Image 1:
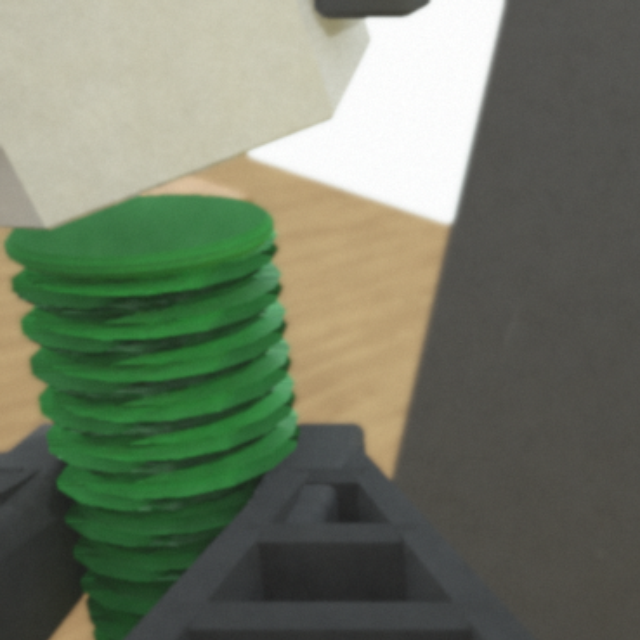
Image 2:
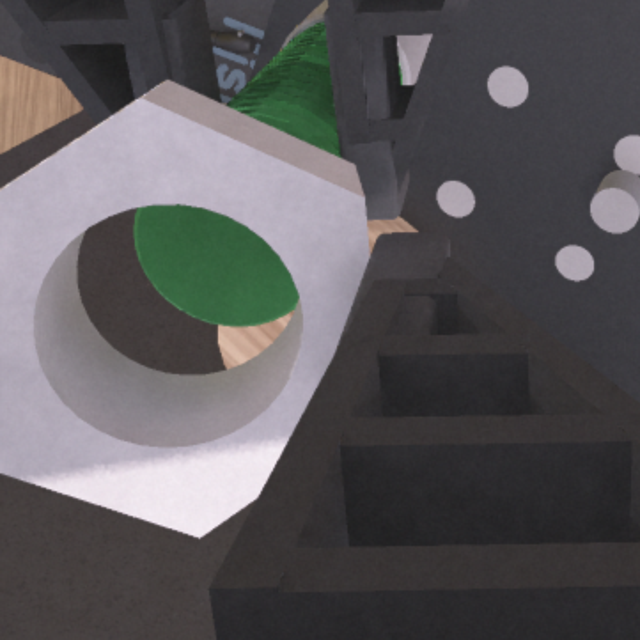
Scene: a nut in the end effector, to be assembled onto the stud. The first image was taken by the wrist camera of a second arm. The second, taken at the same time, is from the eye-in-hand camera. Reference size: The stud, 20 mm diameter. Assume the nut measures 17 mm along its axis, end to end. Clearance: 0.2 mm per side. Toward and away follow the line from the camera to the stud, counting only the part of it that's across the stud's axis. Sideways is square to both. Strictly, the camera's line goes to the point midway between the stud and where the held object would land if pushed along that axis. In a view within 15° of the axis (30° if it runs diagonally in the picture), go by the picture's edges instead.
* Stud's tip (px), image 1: [142, 221]
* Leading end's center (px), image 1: [146, 127]
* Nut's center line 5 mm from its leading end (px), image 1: [115, 59]
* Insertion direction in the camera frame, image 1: [0.00, 0.90, 0.43]
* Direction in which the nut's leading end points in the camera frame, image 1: [0.22, 0.81, 0.55]
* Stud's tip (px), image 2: [228, 245]
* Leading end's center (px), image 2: [192, 273]
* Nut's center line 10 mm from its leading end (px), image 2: [181, 303]
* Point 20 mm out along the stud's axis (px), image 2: [163, 338]
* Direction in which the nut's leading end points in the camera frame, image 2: [-0.24, -0.21, 0.95]
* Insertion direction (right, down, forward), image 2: [-0.02, -0.37, 0.93]
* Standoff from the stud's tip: 7.0 mm
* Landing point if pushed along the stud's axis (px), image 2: [213, 245]
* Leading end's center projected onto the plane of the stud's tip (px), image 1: [162, 222]

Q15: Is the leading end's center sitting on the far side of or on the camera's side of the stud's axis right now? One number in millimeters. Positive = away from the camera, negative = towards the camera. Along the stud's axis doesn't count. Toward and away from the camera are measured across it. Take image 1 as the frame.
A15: -0.6

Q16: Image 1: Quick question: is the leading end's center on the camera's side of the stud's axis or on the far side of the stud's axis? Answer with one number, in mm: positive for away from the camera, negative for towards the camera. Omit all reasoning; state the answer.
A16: -0.6

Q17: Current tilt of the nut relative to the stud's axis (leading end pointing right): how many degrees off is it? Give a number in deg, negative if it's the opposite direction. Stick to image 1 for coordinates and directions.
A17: 15

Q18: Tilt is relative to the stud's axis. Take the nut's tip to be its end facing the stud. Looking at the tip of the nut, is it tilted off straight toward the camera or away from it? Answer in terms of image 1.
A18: Away

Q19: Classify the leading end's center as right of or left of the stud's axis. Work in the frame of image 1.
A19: Right
